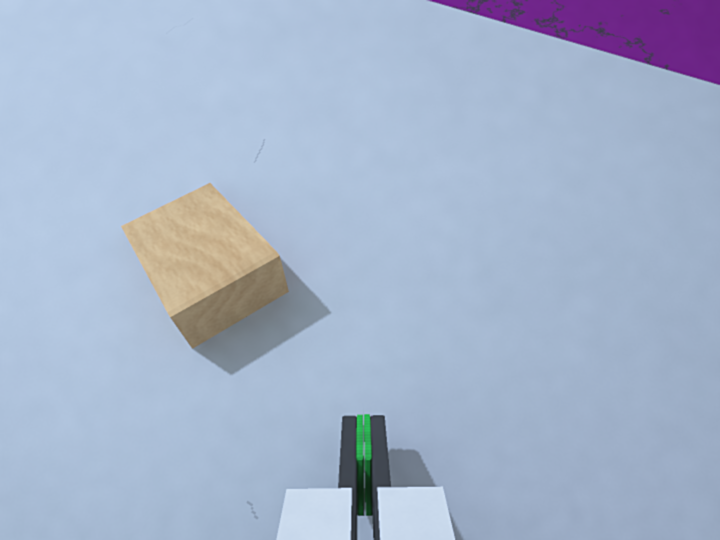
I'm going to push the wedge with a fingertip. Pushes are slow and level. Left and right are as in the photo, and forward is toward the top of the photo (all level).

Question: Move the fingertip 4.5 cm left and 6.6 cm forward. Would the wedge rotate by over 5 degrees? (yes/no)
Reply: yes
